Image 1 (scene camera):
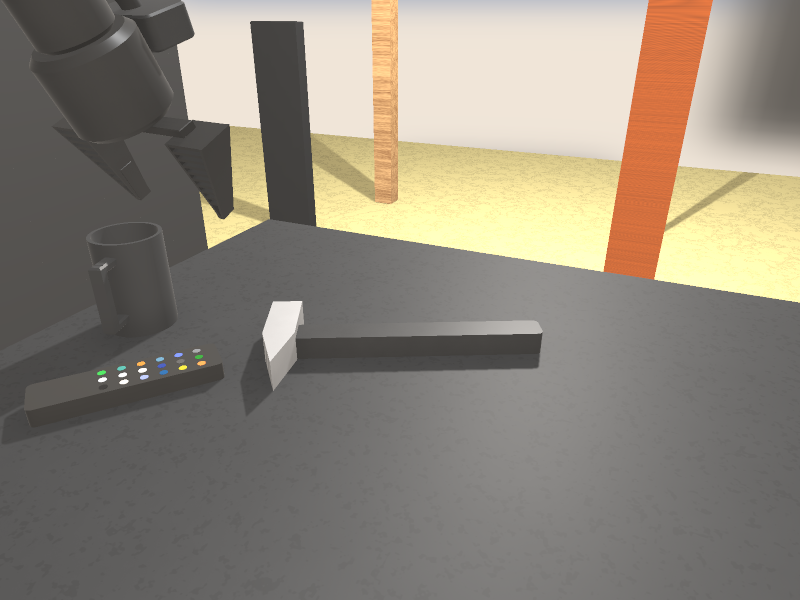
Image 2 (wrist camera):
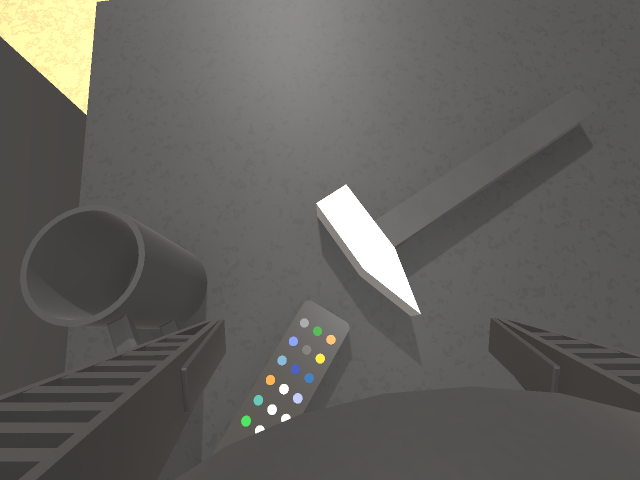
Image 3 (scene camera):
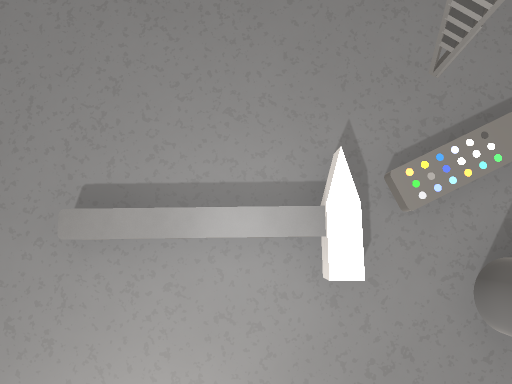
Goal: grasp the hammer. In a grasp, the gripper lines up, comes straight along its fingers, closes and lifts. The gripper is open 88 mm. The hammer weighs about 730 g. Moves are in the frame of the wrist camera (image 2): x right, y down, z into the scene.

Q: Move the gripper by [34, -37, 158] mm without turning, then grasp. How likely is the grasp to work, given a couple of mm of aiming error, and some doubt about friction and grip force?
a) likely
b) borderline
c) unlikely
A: c

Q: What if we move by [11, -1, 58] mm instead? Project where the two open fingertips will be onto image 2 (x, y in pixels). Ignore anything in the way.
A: [279, 300] and [451, 299]

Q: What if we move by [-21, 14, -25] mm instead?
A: [118, 416] and [458, 416]

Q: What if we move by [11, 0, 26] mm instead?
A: [271, 317] and [483, 315]

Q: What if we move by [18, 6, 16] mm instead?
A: [284, 339] and [515, 337]
